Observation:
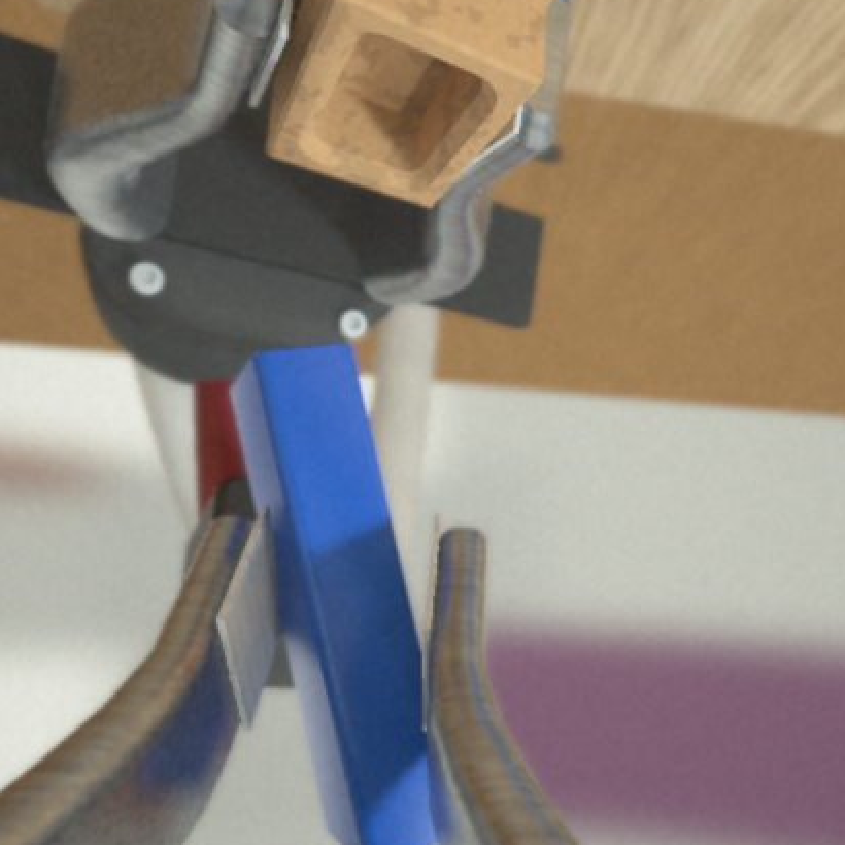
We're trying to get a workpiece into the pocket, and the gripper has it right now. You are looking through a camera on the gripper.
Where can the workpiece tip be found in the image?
(287, 366)

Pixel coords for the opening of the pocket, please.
(392, 123)

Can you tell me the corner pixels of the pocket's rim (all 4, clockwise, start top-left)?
(363, 39), (489, 92), (414, 186), (308, 150)

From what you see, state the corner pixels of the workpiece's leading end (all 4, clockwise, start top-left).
(253, 349), (355, 340), (315, 379), (227, 390)

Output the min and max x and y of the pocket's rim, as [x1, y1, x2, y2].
[308, 39, 489, 186]

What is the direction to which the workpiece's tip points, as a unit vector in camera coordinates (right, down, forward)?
[-0.23, -0.97, 0.05]

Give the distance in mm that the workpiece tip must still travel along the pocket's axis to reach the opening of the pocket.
18 mm

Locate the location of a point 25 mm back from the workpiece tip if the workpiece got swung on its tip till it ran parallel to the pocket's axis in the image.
(263, 601)

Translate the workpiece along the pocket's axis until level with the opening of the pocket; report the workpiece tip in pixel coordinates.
(303, 214)

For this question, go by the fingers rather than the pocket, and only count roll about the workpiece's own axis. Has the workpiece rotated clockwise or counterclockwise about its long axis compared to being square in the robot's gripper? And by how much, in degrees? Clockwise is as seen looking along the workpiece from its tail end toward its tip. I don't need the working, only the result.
26° clockwise

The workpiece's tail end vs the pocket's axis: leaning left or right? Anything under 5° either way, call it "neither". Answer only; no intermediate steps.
right

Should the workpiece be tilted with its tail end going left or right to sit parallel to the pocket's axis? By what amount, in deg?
17° left

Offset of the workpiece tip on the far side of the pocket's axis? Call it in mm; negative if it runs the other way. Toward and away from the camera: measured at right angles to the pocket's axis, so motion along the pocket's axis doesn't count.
20

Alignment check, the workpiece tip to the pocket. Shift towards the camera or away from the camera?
towards

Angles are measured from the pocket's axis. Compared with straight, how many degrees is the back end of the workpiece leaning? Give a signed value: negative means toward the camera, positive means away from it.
+4°

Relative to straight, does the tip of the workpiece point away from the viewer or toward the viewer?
toward
